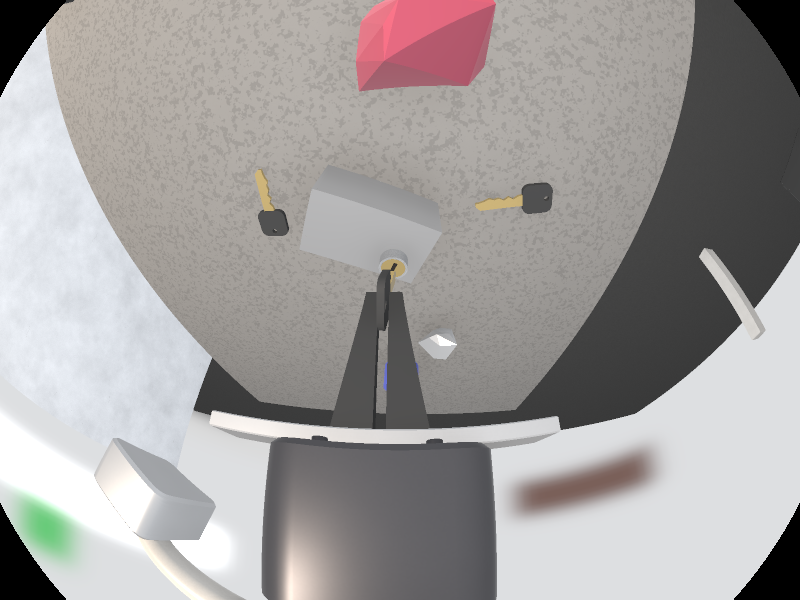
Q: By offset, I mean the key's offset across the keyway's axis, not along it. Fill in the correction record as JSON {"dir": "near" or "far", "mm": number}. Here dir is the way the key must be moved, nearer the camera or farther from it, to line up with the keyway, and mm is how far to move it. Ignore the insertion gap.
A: {"dir": "far", "mm": 3}
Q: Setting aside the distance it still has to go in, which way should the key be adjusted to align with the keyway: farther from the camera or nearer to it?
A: Farther
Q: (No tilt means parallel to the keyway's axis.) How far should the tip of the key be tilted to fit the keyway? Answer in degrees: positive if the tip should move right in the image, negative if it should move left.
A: -4°
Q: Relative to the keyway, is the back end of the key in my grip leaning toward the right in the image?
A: No
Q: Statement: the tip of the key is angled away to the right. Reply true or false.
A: true
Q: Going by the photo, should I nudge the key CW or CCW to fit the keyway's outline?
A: Nudge it 22° CW.
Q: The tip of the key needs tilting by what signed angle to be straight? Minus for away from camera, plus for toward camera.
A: +29°
